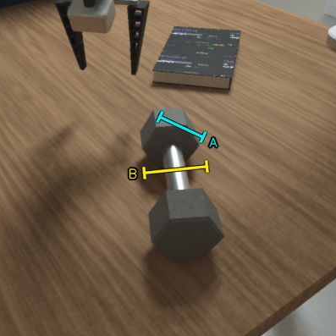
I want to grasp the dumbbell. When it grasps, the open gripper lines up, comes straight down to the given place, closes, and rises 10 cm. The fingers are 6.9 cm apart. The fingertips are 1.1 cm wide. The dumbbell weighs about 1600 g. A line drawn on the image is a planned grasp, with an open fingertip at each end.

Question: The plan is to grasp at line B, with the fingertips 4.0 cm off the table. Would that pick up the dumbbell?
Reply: No.
